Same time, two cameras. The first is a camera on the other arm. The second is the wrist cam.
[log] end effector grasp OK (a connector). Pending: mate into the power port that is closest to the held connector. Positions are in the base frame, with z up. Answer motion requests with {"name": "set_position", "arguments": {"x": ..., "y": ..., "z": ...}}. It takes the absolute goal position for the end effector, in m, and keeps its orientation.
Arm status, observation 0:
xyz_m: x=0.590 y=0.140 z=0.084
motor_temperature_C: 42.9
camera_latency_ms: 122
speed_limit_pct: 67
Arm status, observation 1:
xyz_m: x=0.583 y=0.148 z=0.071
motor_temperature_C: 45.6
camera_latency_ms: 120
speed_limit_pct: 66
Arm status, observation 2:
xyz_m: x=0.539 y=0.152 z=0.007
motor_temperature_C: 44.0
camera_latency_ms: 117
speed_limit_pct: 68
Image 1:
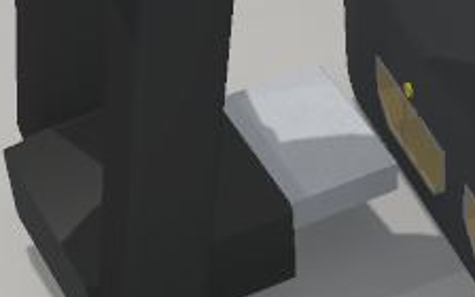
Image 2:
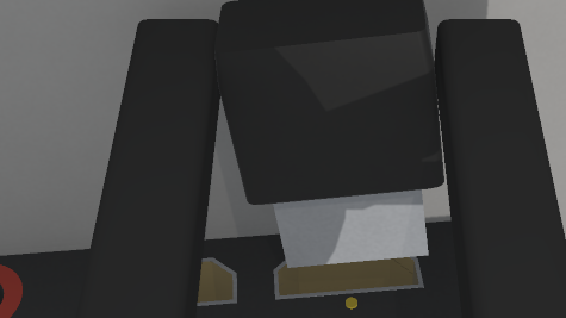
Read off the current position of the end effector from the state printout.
x=0.539 y=0.152 z=0.007
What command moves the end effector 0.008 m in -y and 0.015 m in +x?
{"name": "set_position", "arguments": {"x": 0.554, "y": 0.144, "z": 0.007}}
